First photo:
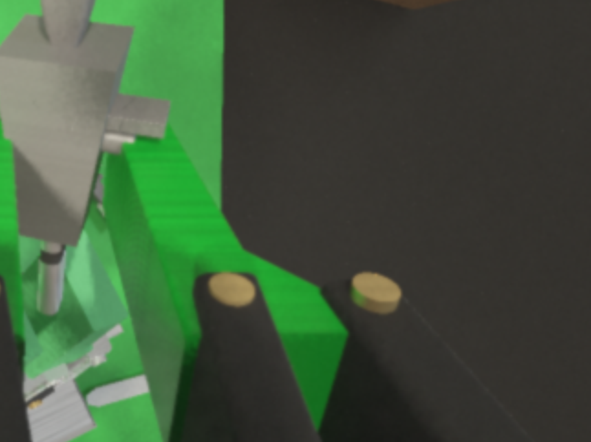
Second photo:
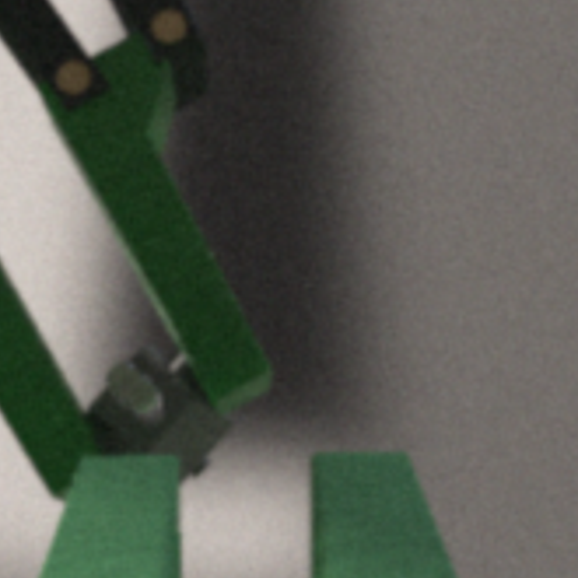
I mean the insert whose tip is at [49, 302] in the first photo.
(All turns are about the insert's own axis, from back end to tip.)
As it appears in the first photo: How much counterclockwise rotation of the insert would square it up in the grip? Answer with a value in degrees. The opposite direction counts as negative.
+18

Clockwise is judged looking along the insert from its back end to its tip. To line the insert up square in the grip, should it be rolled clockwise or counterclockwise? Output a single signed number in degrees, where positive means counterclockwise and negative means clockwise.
+18
